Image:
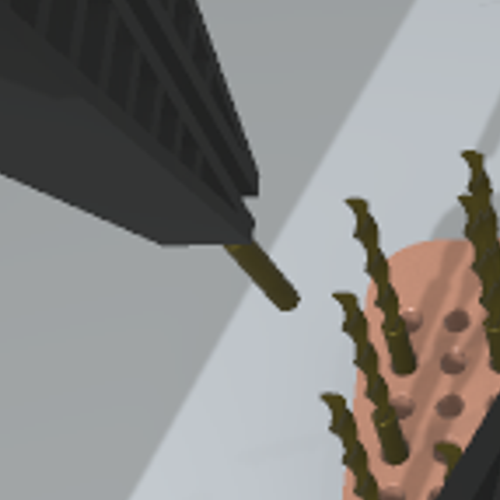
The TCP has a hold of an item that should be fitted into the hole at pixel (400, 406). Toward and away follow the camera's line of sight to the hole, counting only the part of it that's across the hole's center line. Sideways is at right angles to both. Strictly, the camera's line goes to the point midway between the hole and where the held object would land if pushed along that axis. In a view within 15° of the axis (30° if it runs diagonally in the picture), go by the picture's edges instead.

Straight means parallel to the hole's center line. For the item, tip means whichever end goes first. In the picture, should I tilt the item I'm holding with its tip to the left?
Yes

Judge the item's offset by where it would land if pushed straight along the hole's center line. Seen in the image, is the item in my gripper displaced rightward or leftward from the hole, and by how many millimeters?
Leftward, 11.2 mm

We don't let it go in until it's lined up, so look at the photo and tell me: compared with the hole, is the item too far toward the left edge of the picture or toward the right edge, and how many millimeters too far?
Toward the left edge, 11.2 mm

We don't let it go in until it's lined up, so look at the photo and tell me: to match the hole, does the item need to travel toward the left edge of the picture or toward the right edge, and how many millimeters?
Toward the right edge, 11.2 mm

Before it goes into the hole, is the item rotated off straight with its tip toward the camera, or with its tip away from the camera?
It's rotated with its tip away from the camera.

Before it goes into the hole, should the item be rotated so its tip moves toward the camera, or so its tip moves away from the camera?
It should be rotated so its tip moves toward the camera.
